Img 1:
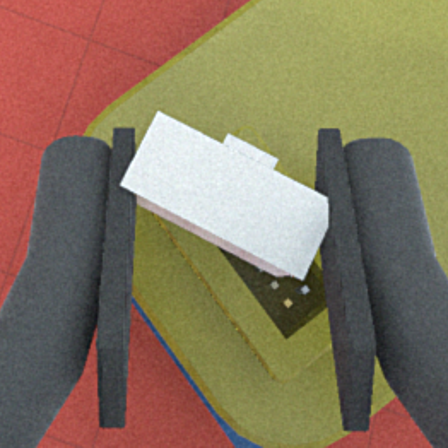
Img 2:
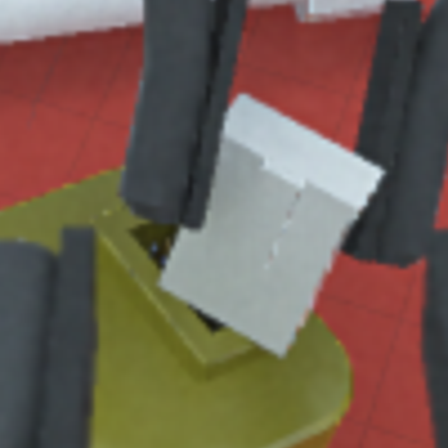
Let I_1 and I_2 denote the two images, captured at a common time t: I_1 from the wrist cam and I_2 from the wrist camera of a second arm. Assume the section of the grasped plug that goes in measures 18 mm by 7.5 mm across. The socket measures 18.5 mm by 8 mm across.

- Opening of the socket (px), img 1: [264, 251]
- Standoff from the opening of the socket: 0.2 mm
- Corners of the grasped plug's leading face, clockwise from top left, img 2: [182, 251], [304, 321], [281, 358], [157, 286]
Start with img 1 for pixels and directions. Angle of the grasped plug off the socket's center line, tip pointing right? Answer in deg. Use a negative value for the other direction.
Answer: 0
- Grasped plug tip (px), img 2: [231, 304]
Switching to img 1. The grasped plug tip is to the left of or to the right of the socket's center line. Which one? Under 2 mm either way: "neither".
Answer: Left
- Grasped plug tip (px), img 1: [220, 210]
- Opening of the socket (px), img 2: [192, 271]
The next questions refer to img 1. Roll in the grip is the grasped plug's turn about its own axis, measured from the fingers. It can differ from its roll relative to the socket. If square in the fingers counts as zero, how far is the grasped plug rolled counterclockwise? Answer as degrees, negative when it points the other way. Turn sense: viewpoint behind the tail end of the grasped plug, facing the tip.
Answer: -27
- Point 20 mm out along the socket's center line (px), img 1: [275, 245]
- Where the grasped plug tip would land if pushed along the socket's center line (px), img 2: [230, 305]
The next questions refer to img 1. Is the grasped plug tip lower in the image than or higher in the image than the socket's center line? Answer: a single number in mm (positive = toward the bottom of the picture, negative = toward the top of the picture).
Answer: -4.6
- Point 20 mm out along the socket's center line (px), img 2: [237, 165]
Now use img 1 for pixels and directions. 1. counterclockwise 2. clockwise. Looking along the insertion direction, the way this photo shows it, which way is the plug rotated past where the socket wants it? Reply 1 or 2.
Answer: 1
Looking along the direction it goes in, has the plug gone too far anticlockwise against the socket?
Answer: Yes
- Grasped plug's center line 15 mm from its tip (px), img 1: [224, 202]
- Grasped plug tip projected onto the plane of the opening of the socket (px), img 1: [220, 210]
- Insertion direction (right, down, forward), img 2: [-0.25, 0.74, 0.63]
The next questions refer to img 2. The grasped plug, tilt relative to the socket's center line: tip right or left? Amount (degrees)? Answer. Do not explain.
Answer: 0°
